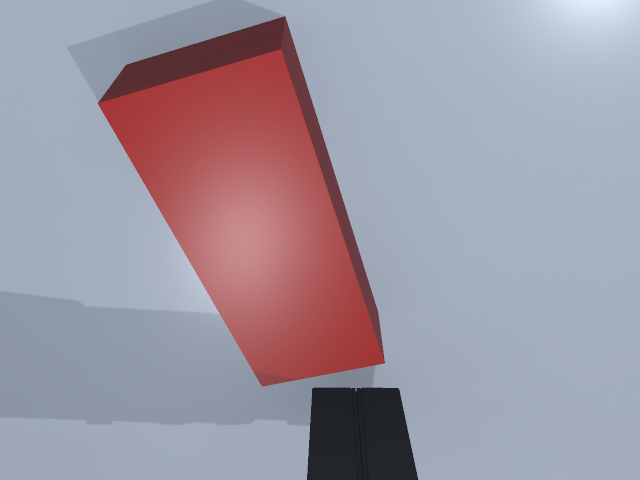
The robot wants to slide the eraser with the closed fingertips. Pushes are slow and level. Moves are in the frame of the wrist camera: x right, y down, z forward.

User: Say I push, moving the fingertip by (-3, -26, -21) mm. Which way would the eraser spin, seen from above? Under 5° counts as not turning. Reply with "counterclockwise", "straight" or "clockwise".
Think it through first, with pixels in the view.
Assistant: The push goes from (352, 421) to (343, 308).
In the view, it goes mostly up.
The center of mass is at (271, 232). Projected to the push's height, it's at (271, 237).
The push's line passes right of the center of mass.
Pushing up, right of the center of mass, turns it counterclockwise.
Answer: counterclockwise
